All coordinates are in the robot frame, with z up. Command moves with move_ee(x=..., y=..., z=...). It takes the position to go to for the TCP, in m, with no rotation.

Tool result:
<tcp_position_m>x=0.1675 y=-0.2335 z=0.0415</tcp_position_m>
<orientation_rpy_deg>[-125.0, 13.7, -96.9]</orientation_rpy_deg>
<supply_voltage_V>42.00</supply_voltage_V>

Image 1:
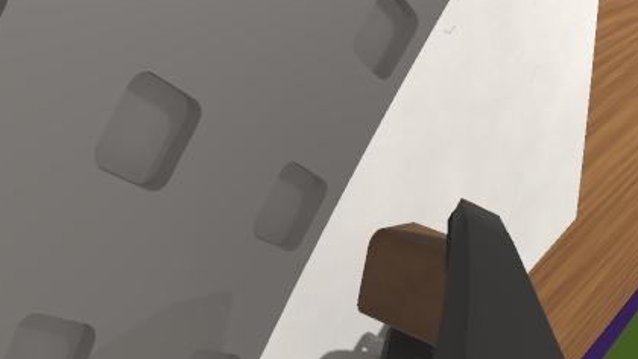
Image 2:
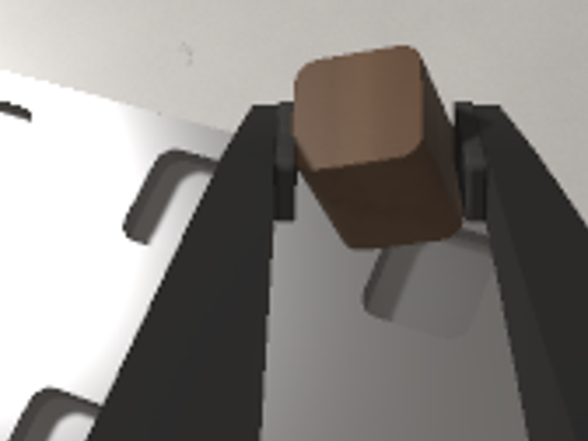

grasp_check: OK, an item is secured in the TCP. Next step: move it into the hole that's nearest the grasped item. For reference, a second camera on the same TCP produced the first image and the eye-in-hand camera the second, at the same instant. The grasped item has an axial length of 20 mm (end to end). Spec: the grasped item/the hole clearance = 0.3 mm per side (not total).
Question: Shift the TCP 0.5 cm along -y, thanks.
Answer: move_ee(x=0.1675, y=-0.2385, z=0.0415)
